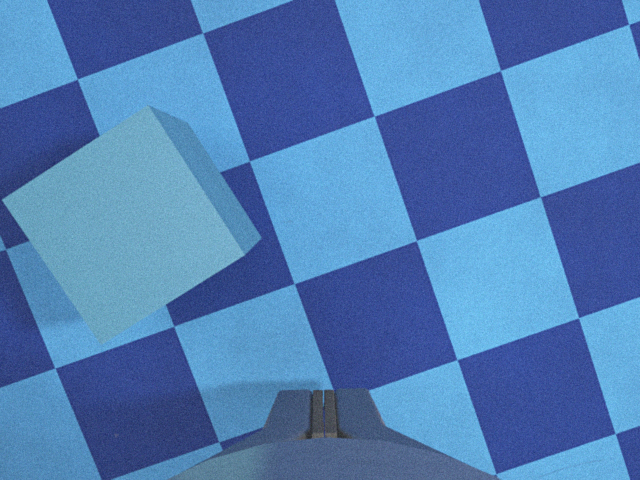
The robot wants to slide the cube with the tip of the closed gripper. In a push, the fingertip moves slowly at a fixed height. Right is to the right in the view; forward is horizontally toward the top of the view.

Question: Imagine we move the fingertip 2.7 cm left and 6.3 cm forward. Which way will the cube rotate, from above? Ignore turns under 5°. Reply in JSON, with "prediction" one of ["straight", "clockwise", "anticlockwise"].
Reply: {"prediction": "anticlockwise"}

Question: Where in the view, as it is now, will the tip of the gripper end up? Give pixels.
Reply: (212, 172)

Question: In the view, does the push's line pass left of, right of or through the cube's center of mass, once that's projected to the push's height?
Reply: Right of it

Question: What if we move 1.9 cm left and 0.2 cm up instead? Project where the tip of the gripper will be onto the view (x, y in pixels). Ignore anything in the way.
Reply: (246, 431)
